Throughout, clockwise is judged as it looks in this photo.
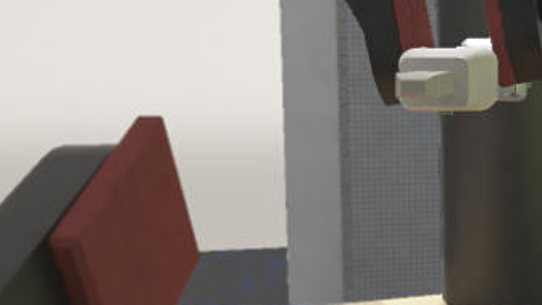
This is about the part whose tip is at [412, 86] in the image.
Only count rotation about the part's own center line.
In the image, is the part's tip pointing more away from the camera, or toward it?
Toward
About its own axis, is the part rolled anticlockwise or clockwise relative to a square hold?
Clockwise
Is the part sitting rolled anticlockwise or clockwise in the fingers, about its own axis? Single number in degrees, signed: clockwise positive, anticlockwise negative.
10
